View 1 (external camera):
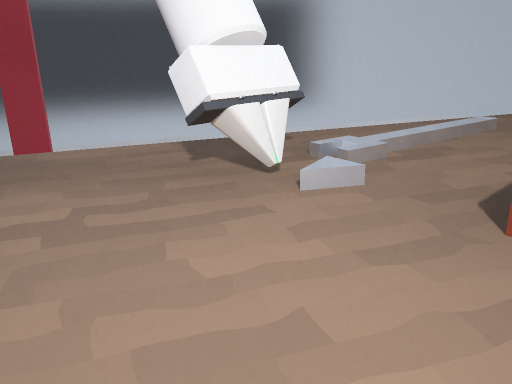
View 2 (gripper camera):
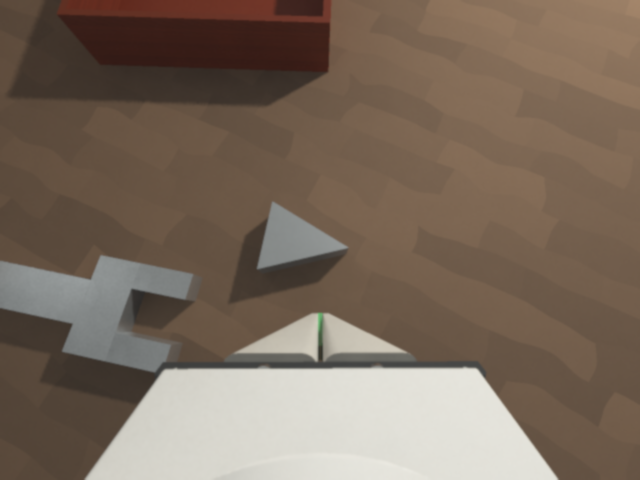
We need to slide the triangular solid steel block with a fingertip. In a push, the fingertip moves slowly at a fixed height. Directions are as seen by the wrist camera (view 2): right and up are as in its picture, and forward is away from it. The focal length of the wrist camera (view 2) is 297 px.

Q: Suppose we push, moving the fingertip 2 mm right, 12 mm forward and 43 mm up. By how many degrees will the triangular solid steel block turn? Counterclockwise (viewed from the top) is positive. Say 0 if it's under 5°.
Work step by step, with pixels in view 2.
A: The push goes from (320, 319) to (324, 230).
In view 2, it goes mostly up.
The center of mass is at (293, 242).
The push's line passes right of the center of mass.
Pushing up, right of the center of mass, turns it counterclockwise.
Answer: 41

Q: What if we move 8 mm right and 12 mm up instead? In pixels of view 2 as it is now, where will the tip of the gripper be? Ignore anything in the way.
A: (337, 294)

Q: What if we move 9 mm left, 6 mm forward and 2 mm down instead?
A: (302, 319)

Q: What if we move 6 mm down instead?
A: (320, 332)
